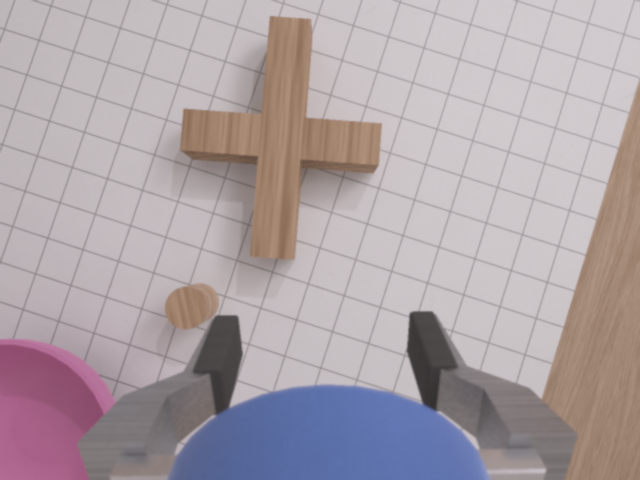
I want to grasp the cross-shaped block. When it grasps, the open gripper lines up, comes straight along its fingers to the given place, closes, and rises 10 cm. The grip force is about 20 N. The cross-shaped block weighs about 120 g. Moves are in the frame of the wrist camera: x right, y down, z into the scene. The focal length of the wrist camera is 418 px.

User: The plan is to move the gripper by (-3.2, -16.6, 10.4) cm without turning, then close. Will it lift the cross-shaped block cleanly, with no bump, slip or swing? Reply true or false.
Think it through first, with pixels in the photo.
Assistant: Open fingertips: (219, 15) and (315, 12)
Their height above the table: 5.8 cm
Way in: clear.
Between the pads: nothing. They close 3.0 cm short of it.
Answer: false
